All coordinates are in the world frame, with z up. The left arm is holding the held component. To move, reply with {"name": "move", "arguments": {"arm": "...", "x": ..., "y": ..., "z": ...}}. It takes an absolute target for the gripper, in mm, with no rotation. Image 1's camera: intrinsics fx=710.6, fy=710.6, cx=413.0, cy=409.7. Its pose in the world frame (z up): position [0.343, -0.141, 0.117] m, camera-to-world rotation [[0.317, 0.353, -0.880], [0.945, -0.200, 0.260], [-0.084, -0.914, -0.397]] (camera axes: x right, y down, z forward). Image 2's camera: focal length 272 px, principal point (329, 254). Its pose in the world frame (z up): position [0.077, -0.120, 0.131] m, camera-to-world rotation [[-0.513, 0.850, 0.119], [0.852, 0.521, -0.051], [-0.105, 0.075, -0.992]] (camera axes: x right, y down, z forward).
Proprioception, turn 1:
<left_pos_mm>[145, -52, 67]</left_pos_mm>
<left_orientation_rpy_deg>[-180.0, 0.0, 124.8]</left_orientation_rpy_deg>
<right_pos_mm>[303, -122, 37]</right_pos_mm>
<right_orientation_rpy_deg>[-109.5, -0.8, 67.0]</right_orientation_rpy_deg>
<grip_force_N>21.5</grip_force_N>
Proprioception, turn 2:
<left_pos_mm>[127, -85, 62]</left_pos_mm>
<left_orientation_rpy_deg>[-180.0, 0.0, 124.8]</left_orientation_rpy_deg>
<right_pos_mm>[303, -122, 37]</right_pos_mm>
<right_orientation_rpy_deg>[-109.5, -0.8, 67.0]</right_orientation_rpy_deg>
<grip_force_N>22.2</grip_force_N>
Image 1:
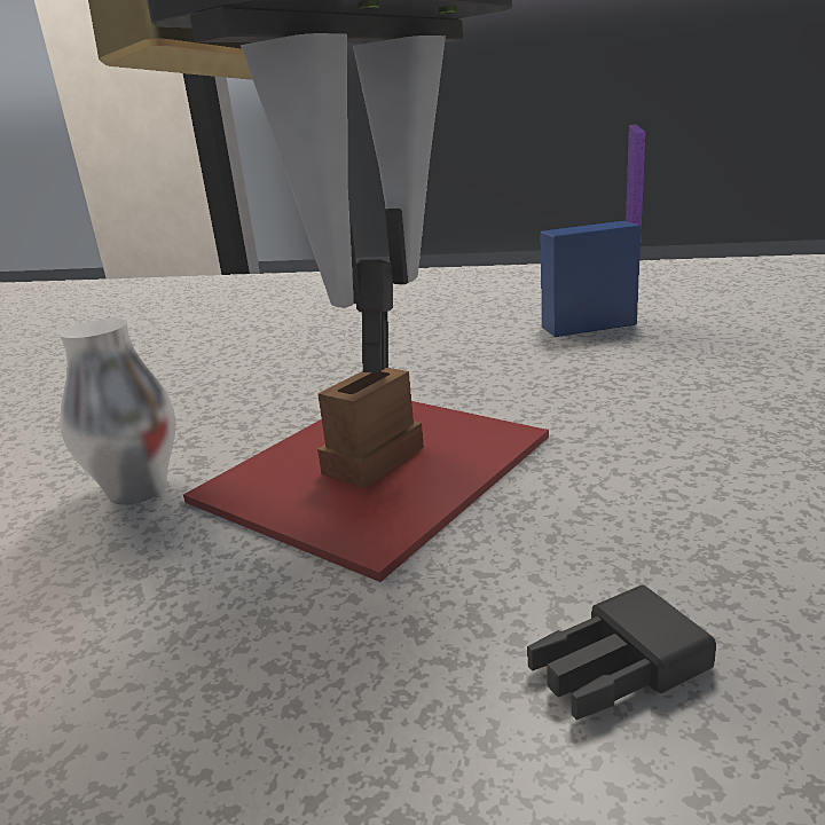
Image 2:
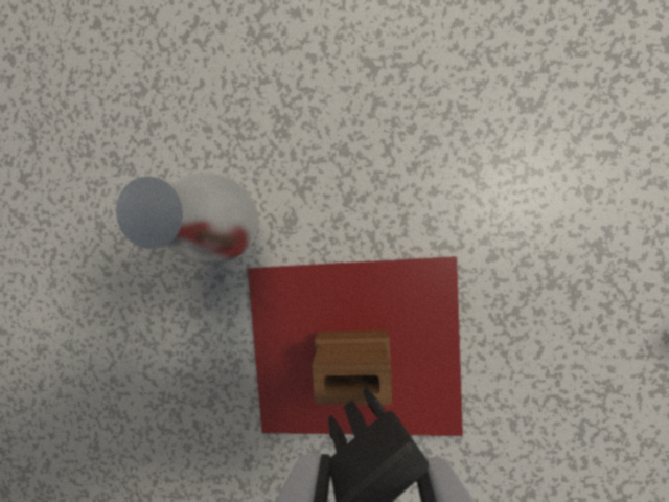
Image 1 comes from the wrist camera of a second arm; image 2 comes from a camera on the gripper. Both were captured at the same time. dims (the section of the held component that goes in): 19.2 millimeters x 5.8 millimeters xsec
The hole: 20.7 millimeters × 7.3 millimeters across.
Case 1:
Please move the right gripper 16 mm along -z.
{"name": "move", "arguments": {"arm": "right", "x": 303, "y": -122, "z": 21}}
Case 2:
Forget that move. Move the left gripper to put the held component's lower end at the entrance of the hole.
{"name": "move", "arguments": {"arm": "left", "x": 122, "y": -88, "z": 57}}
